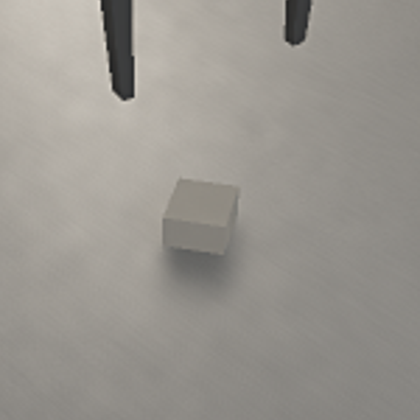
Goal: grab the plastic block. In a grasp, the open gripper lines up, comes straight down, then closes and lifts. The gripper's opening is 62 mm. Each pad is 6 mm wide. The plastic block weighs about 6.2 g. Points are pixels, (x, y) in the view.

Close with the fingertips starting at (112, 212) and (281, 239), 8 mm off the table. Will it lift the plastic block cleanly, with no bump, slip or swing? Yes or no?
Yes
